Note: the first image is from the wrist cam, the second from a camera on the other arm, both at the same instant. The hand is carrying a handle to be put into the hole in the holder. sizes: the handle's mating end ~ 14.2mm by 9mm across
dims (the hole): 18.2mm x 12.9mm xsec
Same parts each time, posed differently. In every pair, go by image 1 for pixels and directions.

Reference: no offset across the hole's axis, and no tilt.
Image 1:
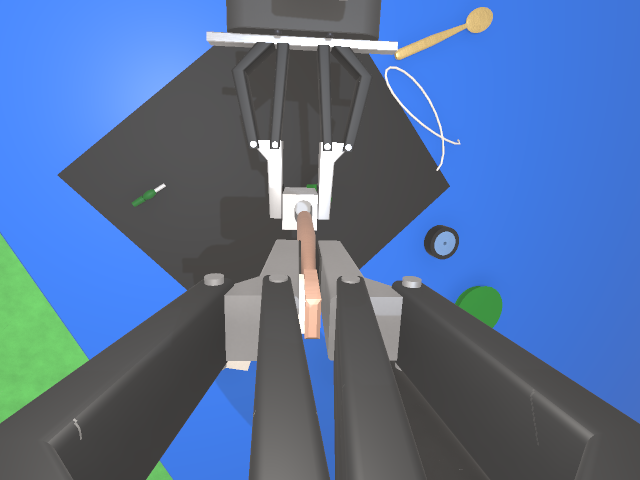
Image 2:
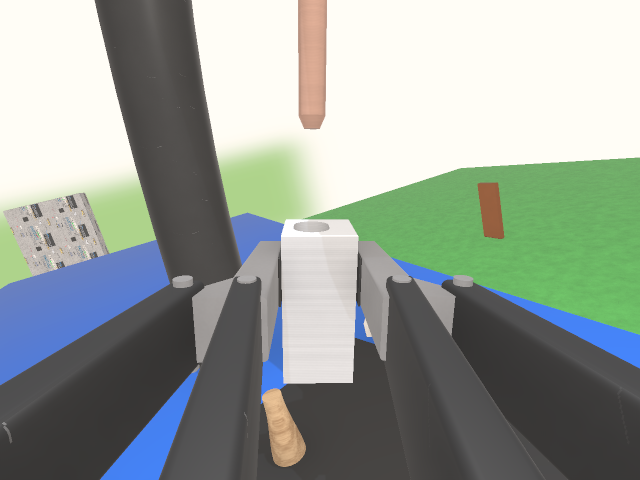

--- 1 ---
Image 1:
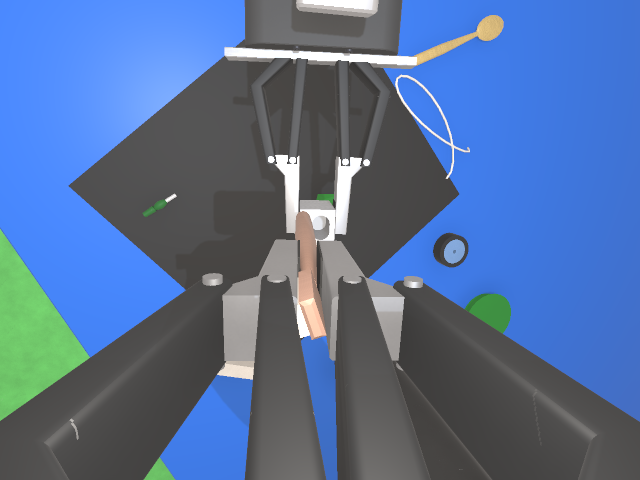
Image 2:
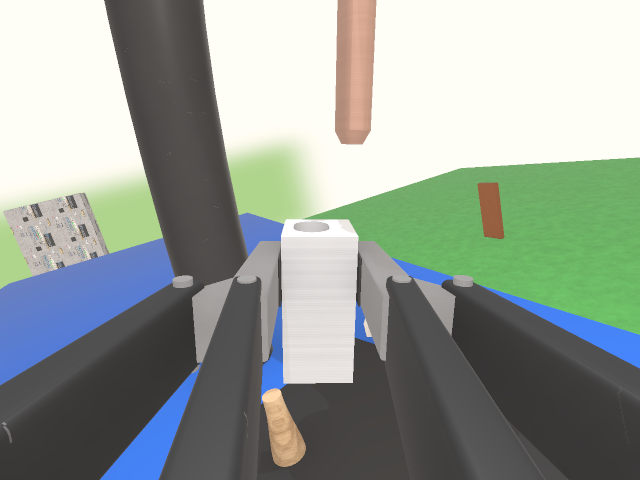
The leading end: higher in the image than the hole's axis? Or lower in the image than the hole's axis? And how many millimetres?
higher, 10 mm
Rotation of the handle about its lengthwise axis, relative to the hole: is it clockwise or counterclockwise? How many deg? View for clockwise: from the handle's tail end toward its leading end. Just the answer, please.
counterclockwise, 19°
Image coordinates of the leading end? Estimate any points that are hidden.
[304, 220]
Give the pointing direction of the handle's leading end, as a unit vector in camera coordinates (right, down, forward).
[-0.05, -0.22, 0.97]

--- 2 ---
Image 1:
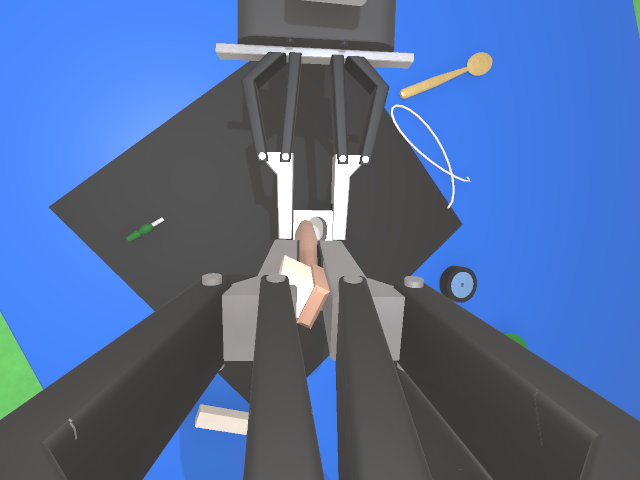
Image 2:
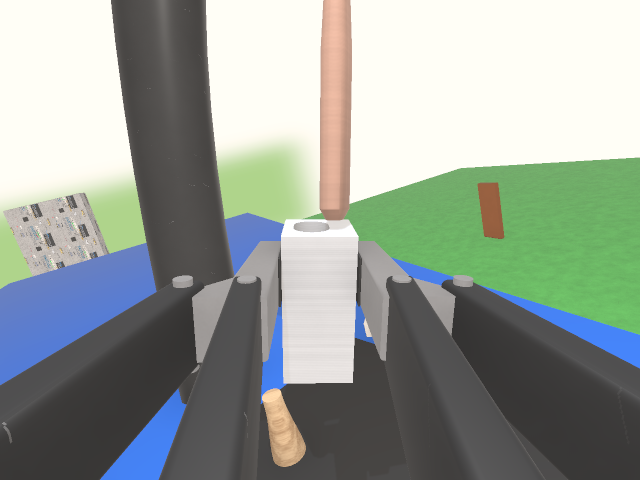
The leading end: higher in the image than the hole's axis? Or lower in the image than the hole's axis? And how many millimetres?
higher, 1 mm
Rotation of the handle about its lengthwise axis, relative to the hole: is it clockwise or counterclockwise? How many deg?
clockwise, 25°
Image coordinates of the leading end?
[303, 229]
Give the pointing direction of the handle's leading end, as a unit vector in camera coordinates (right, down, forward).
[-0.06, -0.16, 0.99]

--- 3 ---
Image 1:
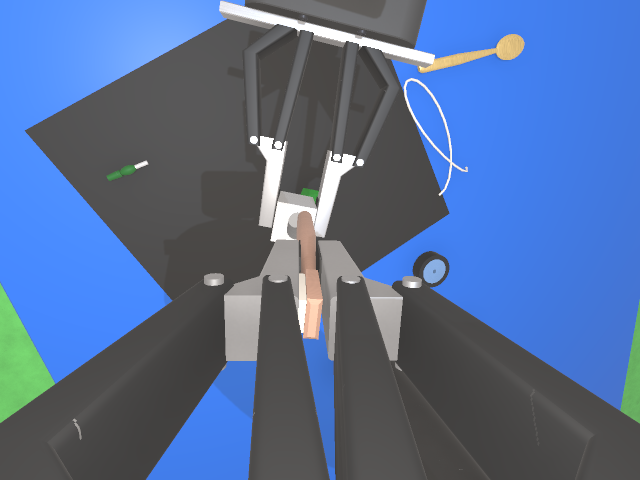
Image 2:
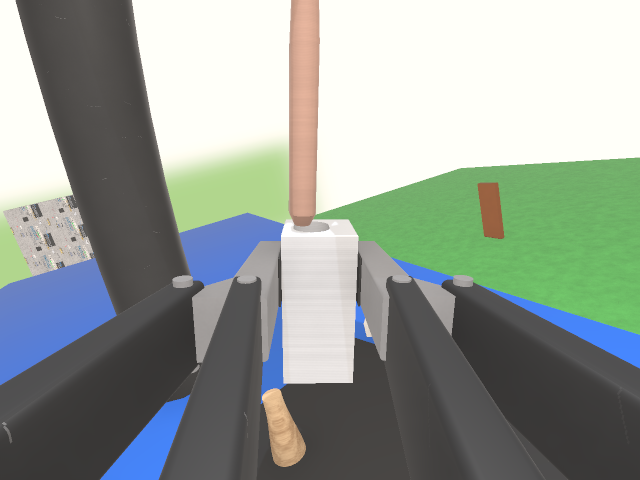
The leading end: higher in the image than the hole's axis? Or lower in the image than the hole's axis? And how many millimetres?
higher, 4 mm
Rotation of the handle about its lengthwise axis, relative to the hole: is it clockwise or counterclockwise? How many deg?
counterclockwise, 6°
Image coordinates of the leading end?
[304, 220]
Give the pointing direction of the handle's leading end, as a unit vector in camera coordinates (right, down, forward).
[-0.05, -0.22, 0.97]

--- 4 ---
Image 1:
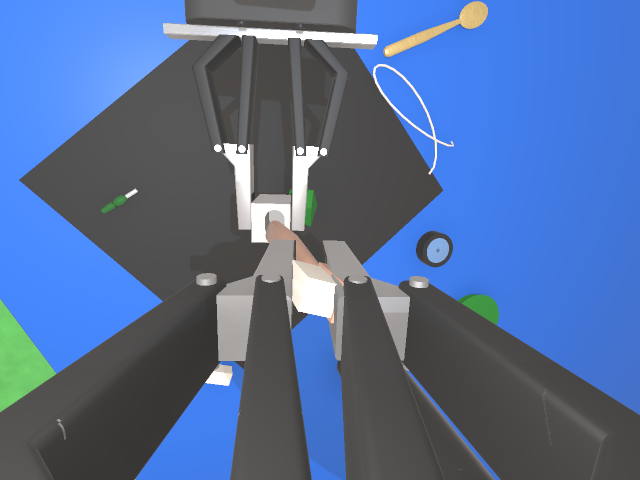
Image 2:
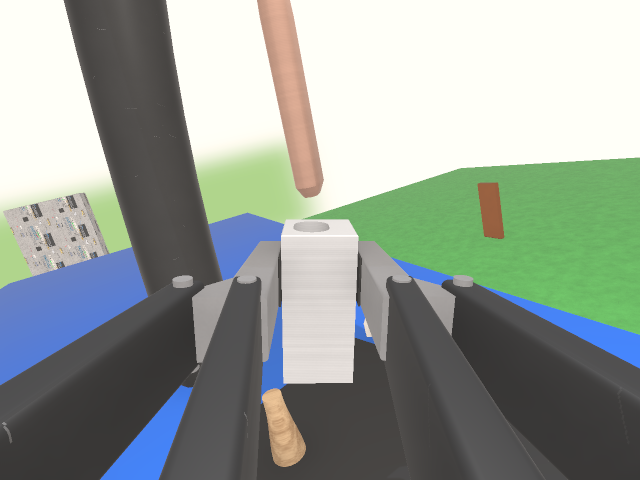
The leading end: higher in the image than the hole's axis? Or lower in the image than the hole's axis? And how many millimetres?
lower, 2 mm
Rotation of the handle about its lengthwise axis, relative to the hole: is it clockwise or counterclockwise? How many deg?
clockwise, 16°
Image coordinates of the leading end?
[273, 230]
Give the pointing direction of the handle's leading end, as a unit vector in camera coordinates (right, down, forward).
[-0.25, -0.15, 0.96]
